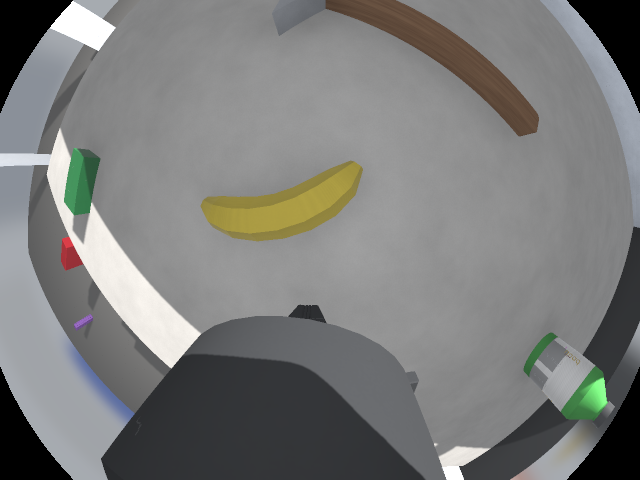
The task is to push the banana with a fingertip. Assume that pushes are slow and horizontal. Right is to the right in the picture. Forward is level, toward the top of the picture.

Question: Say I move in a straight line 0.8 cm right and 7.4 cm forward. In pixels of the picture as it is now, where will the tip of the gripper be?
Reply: [322, 187]

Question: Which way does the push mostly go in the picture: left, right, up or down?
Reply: up

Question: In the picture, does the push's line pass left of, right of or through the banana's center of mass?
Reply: Right of it

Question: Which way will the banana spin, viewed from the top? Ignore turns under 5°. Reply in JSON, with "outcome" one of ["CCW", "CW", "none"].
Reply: {"outcome": "CCW"}

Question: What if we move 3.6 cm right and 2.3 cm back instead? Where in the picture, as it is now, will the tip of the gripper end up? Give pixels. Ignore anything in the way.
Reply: [362, 338]

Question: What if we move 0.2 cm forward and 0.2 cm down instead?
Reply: [308, 305]

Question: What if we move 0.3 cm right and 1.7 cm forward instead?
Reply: [313, 285]
